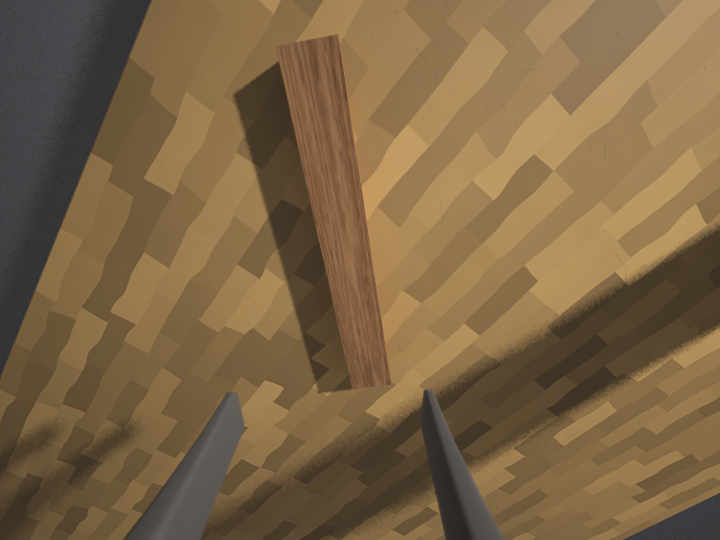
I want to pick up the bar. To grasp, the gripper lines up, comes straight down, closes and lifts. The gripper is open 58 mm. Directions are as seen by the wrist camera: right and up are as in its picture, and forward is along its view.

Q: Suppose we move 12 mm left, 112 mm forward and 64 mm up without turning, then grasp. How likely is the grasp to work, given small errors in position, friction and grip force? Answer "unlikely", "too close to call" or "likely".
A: too close to call

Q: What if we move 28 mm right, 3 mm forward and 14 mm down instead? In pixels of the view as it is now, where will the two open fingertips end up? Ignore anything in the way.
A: (328, 446) and (504, 444)

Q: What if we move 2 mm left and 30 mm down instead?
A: (235, 501) and (416, 498)

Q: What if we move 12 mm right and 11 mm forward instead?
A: (287, 394) and (450, 392)

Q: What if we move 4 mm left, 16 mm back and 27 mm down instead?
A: (202, 537) and (420, 534)

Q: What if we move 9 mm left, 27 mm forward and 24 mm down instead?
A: (245, 436) and (386, 434)

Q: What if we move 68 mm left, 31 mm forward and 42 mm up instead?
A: (108, 275) and (245, 273)

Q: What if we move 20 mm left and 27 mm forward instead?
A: (217, 377) and (358, 375)

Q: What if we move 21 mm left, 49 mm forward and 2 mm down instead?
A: (237, 365) and (357, 364)
